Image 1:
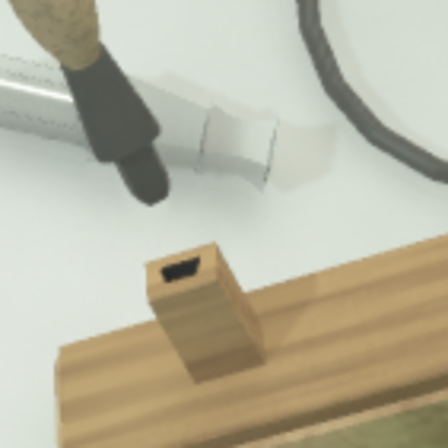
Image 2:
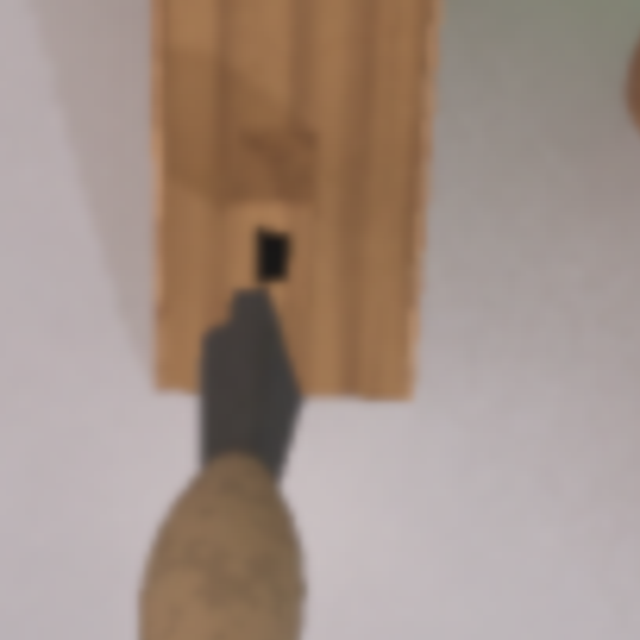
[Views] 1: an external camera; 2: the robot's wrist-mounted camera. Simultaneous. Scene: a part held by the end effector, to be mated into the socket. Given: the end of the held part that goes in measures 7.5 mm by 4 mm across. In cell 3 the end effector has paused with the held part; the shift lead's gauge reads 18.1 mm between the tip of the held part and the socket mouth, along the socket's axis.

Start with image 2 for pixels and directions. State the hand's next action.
Twist the part 18.5° clockwise, as seen from its rear end. Move the part 0.9 mm right and 2.6 mm farther from the camera. Then push it straight in.
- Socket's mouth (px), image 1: [180, 270]
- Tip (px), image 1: [157, 198]
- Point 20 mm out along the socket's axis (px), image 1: [139, 198]
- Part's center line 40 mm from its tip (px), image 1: [74, 40]
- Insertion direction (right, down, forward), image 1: [0.49, 0.62, 0.62]
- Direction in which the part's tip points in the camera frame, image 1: [0.47, 0.64, 0.61]
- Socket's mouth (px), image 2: [271, 257]
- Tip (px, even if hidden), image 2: [260, 306]
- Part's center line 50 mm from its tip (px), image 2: [225, 576]
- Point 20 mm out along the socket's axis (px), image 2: [267, 336]
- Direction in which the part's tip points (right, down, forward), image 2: [0.10, -0.41, 0.90]
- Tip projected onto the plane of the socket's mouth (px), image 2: [265, 237]
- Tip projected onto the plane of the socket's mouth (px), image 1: [194, 263]
